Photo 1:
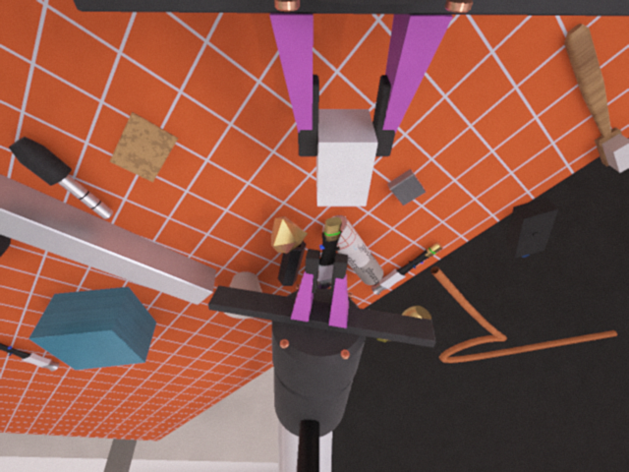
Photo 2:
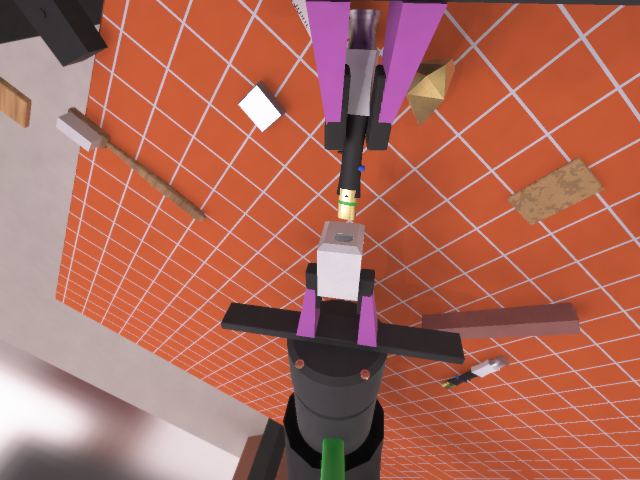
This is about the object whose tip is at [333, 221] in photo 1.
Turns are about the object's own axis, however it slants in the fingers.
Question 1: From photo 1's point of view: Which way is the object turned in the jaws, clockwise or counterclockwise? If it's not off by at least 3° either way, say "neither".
counterclockwise

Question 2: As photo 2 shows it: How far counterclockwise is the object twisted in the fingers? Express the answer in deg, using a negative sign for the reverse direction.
-23

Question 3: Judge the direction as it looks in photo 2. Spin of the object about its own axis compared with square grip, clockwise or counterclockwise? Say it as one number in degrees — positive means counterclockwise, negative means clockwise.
-23

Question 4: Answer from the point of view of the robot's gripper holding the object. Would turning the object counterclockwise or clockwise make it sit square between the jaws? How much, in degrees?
23° counterclockwise
